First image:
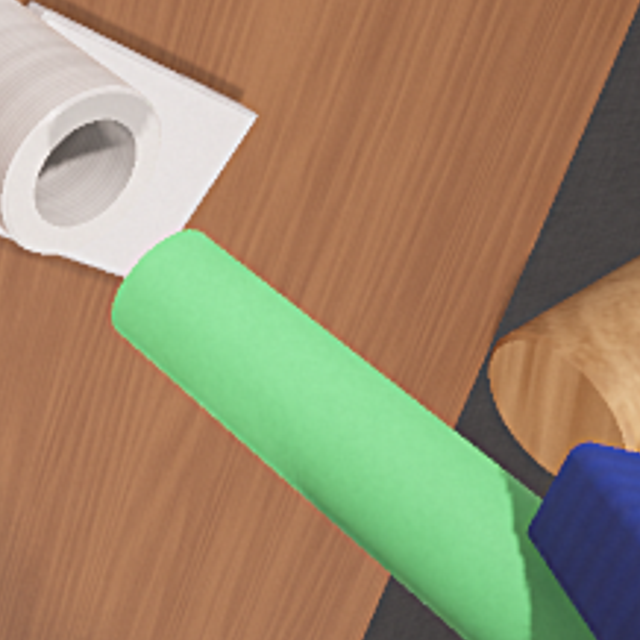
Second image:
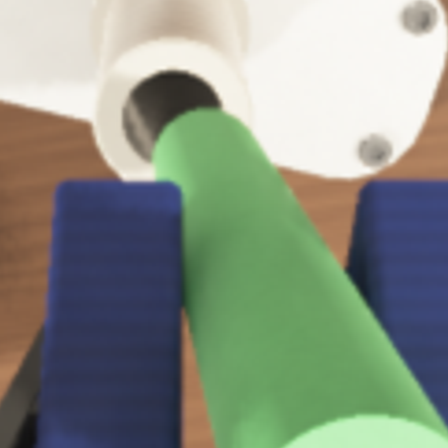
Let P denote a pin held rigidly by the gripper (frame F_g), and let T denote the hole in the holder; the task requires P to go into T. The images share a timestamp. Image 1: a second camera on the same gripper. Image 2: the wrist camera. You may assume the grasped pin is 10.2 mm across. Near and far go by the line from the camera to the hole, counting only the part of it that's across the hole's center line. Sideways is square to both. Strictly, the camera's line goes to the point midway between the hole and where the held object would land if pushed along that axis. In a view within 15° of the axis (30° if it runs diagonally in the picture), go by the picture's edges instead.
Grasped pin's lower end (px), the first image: (160, 283)
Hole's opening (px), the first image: (86, 174)
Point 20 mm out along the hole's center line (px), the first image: (244, 307)
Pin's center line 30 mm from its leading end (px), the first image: (476, 546)
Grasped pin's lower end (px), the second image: (207, 163)
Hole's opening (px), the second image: (173, 120)
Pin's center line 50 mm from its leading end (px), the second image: (285, 348)
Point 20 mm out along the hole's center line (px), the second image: (176, 190)
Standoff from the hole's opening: 12 mm
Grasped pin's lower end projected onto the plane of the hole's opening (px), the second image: (203, 123)
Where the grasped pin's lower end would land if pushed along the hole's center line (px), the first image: (71, 204)
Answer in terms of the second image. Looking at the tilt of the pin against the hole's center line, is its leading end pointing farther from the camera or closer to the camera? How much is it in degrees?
Farther, 7°
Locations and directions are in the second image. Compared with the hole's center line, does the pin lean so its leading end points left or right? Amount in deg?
Left, 4°
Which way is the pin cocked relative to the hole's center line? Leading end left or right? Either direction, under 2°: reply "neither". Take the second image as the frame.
Left
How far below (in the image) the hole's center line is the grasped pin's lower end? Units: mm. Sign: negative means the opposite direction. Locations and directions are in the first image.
3
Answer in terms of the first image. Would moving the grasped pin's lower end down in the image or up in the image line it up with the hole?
Up
